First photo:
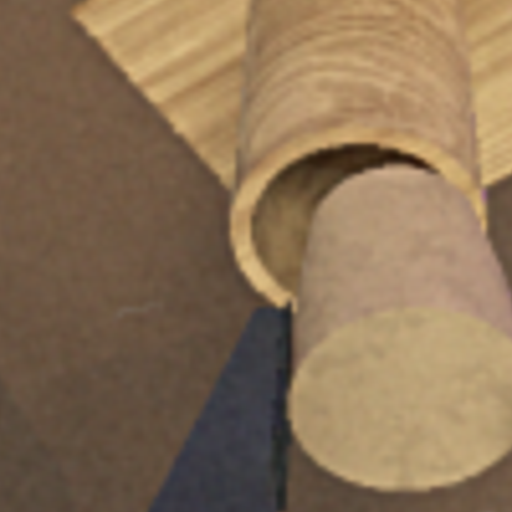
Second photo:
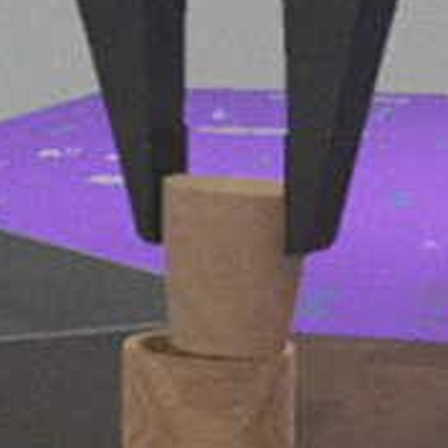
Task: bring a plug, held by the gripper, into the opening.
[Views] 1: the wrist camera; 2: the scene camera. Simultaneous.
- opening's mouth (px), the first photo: x=358, y=231
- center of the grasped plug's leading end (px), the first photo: x=394, y=236
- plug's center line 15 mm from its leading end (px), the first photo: x=404, y=334
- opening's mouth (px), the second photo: x=208, y=344
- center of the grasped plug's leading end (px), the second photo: x=228, y=344
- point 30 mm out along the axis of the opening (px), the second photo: x=211, y=146
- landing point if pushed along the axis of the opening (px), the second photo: x=228, y=348
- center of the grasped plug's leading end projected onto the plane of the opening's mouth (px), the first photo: x=394, y=232
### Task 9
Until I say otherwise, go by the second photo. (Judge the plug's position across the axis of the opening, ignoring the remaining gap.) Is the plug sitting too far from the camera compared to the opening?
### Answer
No
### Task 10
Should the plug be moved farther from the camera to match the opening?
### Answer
Yes
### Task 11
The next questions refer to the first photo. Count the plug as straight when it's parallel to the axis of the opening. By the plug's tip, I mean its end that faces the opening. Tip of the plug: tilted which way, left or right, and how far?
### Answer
2° to the left
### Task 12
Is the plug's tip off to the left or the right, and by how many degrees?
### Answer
The left, 2°
